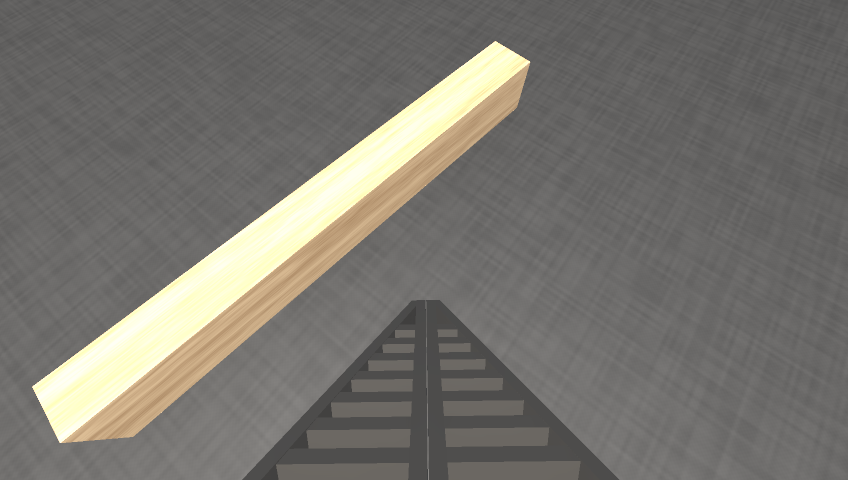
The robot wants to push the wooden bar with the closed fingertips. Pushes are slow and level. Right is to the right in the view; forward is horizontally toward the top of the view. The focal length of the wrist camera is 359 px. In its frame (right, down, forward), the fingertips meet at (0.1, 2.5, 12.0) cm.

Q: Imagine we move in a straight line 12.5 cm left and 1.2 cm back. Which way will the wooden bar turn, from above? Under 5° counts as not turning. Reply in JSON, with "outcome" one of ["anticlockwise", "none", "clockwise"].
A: {"outcome": "clockwise"}

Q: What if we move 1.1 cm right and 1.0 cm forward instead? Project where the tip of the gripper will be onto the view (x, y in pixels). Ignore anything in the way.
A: (458, 286)

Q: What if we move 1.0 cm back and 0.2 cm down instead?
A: (426, 346)

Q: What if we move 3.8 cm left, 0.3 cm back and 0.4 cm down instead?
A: (316, 326)
